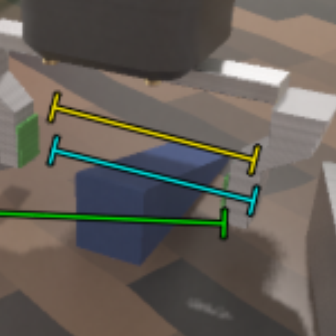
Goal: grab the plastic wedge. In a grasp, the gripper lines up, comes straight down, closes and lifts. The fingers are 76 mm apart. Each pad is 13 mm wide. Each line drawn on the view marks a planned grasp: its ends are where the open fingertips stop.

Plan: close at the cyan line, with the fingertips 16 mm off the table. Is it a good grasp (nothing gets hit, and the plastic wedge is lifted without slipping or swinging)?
Yes.
